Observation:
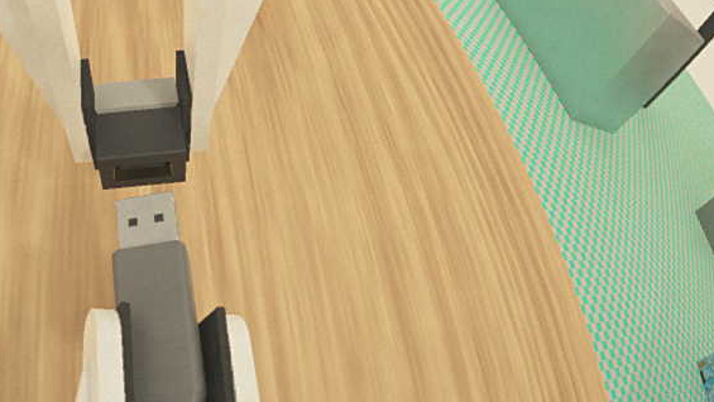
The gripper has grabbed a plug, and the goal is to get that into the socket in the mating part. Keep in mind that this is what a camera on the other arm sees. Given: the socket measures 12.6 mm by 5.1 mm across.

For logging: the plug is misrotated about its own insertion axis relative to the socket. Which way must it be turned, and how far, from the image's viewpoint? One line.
clockwise 9 degrees
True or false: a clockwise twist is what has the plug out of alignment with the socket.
False
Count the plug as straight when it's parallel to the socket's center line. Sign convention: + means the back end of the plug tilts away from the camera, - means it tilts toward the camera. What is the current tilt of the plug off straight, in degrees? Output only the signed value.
+7
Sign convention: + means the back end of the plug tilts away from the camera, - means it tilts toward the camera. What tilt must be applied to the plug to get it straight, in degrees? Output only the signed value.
-7
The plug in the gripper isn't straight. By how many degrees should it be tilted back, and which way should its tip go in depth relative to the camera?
7°, tip away from the camera
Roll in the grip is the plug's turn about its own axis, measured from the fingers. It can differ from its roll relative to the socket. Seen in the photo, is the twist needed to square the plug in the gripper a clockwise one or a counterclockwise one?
It's a clockwise twist.
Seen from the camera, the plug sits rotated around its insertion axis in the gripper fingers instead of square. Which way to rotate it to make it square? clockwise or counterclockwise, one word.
clockwise
